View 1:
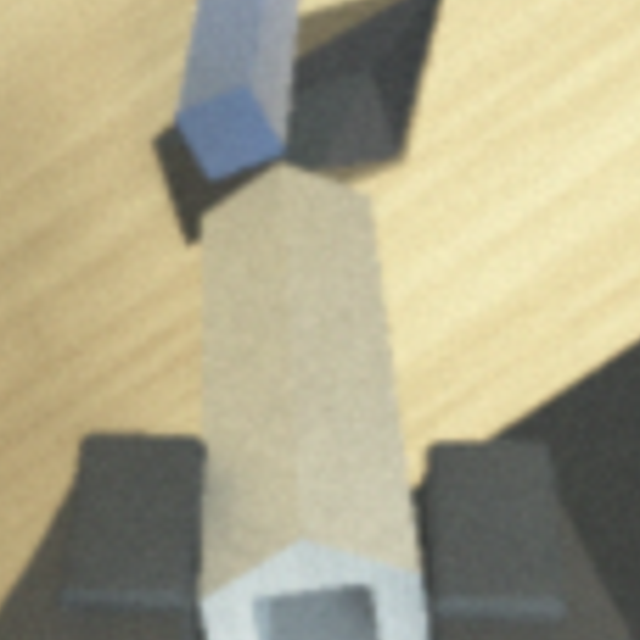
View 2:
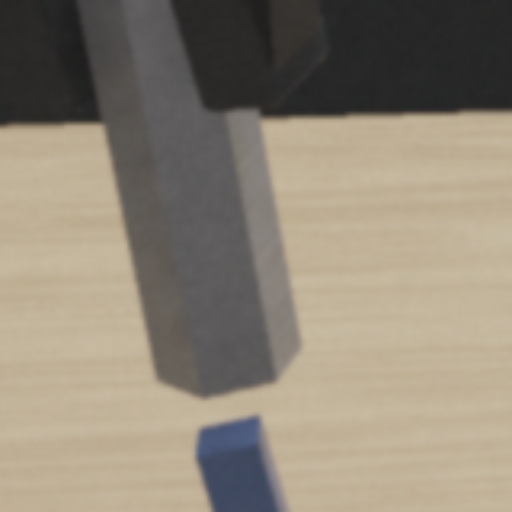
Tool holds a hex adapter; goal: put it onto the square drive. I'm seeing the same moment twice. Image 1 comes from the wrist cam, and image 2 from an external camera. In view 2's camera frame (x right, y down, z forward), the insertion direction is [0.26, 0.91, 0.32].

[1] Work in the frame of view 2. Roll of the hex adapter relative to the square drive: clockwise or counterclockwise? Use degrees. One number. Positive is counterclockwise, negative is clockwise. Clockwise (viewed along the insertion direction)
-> -17.6
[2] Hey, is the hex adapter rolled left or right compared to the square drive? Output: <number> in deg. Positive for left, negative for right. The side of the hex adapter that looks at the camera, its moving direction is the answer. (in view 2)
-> 17.6
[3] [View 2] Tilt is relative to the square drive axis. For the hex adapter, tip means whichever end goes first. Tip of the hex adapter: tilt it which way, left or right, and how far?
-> 5.2° to the right
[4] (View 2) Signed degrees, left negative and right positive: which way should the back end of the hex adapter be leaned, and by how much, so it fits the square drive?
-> -5.2°
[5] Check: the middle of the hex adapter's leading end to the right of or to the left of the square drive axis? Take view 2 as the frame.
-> right
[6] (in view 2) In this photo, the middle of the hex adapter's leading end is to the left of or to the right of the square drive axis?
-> right
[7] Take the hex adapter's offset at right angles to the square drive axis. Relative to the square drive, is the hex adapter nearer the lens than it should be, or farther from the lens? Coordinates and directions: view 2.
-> Nearer
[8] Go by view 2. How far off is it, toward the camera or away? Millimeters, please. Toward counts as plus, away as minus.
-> +6 mm
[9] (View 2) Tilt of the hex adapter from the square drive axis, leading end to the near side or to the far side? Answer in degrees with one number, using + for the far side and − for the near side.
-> 0.9
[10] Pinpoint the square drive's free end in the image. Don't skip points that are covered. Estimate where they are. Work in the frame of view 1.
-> [229, 133]
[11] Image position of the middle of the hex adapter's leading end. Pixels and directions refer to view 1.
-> [293, 244]
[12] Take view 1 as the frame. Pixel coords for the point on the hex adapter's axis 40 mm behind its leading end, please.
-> [316, 603]
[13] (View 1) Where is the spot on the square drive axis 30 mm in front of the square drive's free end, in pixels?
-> [194, 369]
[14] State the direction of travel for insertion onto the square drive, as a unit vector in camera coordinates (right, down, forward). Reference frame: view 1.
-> [0.03, -0.60, 0.80]
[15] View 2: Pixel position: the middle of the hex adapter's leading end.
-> [230, 367]
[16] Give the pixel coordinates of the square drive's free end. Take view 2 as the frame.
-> [227, 435]
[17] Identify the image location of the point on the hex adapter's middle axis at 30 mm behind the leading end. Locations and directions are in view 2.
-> [170, 65]
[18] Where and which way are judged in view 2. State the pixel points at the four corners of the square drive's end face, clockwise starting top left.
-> [198, 427], [261, 413], [258, 443], [193, 457]
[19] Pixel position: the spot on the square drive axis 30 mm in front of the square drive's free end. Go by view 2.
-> [141, 152]
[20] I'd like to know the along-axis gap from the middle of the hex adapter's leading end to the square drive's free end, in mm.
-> 9 mm
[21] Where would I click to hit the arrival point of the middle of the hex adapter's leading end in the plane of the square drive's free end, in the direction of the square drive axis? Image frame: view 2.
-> [257, 455]
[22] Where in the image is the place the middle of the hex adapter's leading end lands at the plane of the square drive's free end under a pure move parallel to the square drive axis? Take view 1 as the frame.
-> [299, 177]
